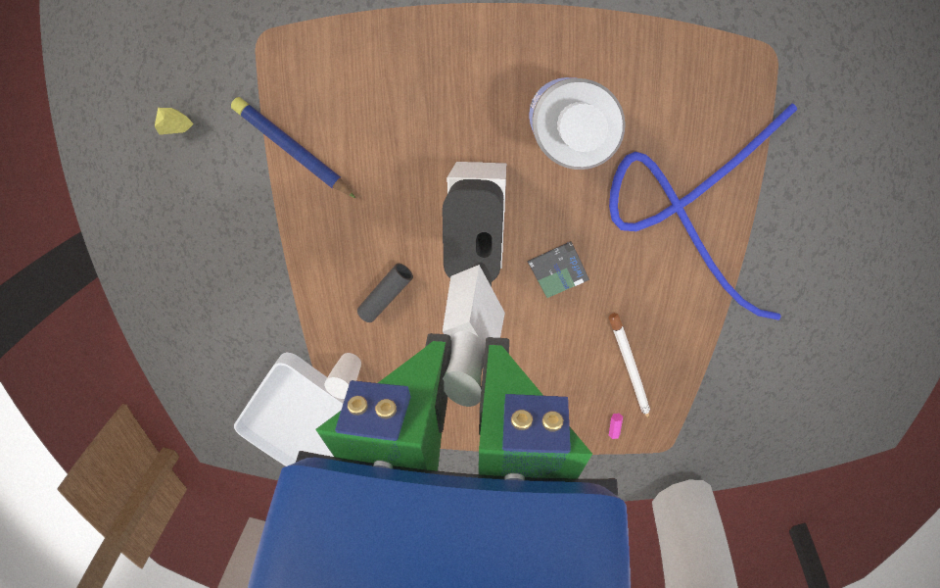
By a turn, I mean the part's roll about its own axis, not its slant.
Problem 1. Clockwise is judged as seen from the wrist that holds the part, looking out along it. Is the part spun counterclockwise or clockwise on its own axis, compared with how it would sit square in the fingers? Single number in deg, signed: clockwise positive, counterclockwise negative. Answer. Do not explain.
-28
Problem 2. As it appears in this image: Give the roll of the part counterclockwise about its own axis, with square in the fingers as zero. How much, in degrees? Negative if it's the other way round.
28
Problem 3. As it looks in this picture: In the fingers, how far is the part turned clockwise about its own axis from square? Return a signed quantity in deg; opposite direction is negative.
-28
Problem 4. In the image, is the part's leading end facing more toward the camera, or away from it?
Away
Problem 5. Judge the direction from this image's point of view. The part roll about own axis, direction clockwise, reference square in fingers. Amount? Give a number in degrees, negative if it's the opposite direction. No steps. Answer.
-28
